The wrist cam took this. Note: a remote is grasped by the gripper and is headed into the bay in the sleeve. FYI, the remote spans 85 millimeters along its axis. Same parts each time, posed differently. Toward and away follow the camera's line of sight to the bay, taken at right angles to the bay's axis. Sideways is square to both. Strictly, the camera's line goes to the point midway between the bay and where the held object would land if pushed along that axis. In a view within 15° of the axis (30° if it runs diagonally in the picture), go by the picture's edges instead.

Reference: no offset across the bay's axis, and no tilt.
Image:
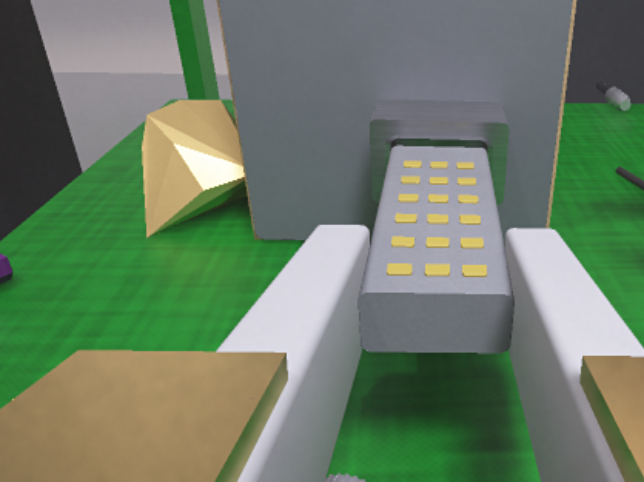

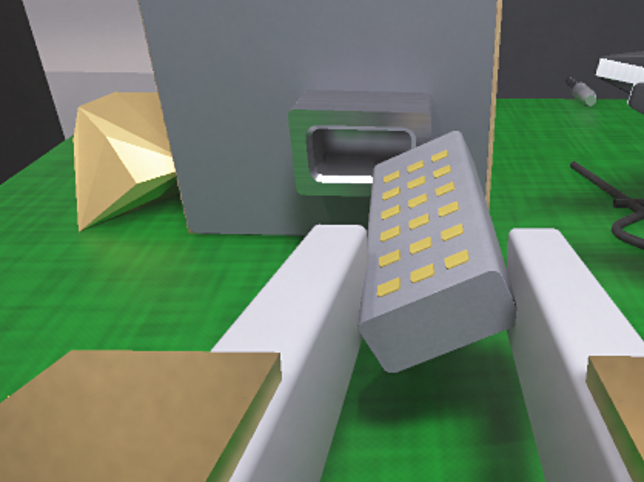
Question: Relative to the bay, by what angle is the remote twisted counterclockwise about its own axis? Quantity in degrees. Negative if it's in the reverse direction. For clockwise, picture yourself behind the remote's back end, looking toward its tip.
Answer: +25
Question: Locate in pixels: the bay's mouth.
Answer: (361, 155)
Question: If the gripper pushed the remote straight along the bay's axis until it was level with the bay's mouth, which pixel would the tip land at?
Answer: (424, 164)

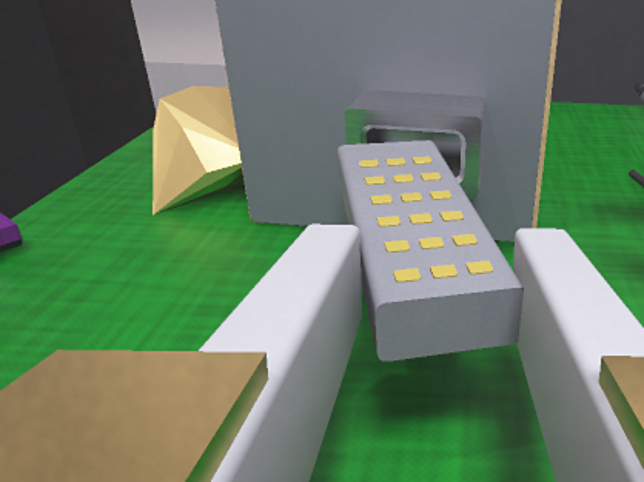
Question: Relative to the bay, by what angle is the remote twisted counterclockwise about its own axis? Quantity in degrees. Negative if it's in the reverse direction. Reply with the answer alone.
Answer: 0
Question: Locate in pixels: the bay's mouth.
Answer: (412, 155)
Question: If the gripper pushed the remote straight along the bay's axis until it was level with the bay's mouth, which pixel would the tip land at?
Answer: (393, 154)

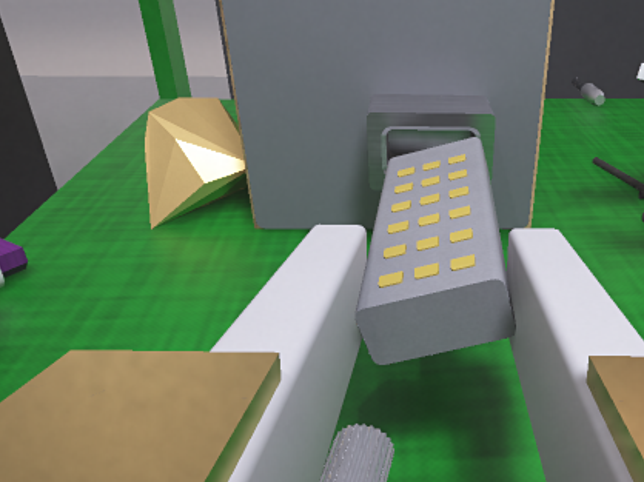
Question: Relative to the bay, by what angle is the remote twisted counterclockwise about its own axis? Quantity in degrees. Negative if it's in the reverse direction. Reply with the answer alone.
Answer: +16
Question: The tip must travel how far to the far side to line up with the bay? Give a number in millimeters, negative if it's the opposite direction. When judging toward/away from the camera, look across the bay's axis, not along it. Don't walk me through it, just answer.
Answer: +2.1
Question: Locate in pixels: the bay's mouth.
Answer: (431, 153)
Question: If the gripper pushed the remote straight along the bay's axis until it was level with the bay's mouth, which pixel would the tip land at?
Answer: (436, 146)

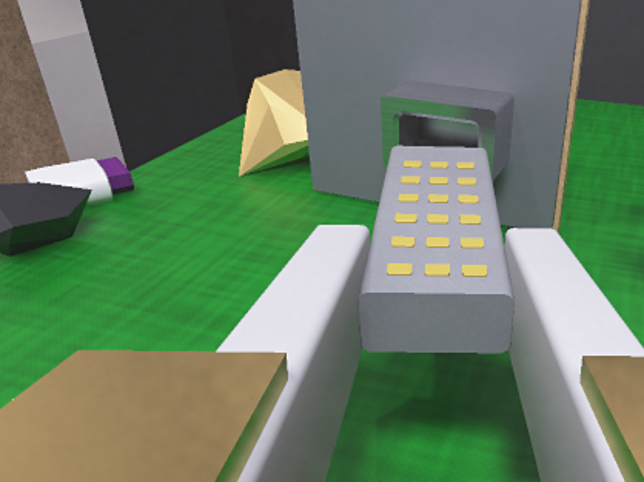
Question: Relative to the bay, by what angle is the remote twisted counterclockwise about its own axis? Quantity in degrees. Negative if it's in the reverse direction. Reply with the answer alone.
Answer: 0
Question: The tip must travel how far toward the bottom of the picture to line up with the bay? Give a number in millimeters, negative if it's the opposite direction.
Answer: +1.8
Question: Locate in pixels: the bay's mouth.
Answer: (436, 141)
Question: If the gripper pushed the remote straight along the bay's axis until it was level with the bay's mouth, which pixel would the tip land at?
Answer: (468, 140)

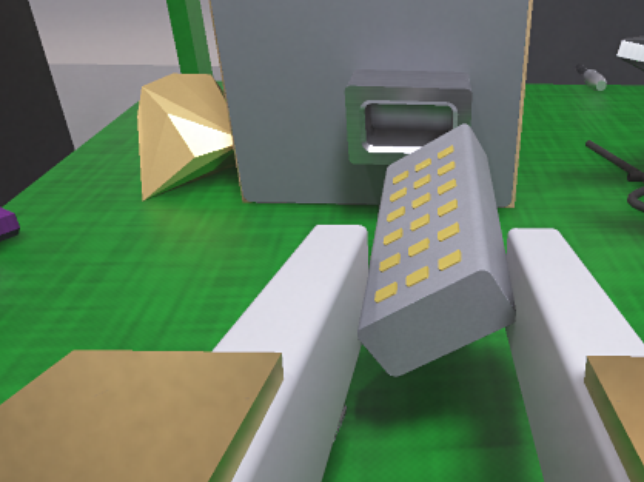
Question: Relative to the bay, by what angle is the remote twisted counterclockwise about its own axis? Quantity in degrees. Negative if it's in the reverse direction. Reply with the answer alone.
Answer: +32
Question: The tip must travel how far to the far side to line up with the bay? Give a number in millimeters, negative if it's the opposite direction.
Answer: -1.6
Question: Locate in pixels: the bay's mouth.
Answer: (409, 127)
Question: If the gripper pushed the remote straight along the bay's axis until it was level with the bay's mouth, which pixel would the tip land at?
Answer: (437, 134)

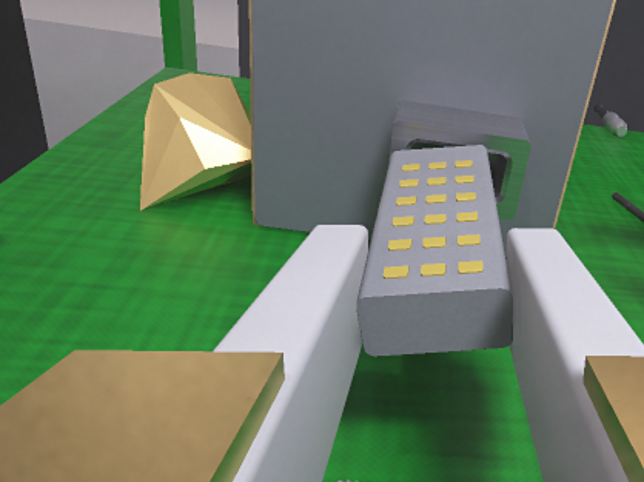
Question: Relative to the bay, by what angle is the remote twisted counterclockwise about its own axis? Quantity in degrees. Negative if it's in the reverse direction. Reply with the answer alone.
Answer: +13
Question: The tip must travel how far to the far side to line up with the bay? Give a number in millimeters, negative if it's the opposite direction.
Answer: +1.9
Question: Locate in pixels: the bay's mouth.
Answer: (456, 172)
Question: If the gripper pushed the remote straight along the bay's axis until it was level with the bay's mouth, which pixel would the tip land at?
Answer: (440, 167)
